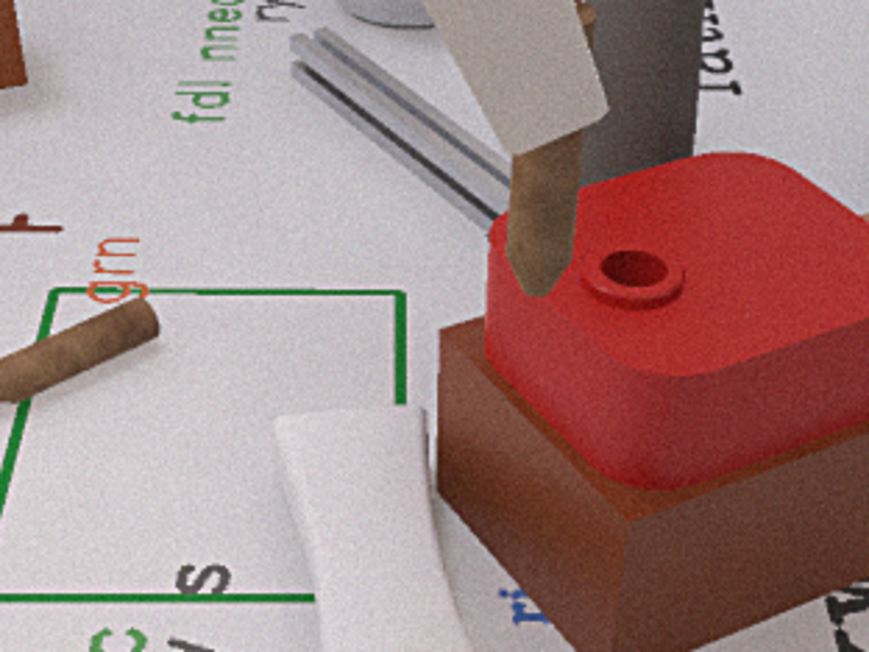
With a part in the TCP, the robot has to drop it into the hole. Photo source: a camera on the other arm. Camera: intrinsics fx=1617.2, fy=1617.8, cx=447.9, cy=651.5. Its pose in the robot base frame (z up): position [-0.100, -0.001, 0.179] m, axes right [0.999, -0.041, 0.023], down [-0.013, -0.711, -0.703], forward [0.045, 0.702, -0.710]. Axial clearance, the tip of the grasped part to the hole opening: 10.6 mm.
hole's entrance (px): (634, 268)
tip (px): (536, 288)
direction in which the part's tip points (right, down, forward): [-0.03, 0.69, 0.72]
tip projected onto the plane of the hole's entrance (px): (531, 358)
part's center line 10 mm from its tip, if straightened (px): (541, 218)
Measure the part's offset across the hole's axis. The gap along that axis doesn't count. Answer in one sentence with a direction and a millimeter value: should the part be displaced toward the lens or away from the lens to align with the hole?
It should be displaced 23.9 mm away from the lens.
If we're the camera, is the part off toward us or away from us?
toward us
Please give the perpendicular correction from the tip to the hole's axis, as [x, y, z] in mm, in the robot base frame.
[16.3, 21.6, 0.0]
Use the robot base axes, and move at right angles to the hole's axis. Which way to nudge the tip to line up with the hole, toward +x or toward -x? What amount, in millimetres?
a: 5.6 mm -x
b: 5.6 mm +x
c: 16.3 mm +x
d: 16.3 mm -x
c
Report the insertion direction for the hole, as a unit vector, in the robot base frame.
[0.00, 0.00, -1.00]
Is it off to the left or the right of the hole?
left
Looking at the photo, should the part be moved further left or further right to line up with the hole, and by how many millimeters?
Further right, 12.7 mm
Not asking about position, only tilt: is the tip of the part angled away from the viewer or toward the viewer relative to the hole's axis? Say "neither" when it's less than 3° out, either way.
neither
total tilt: 0.8°
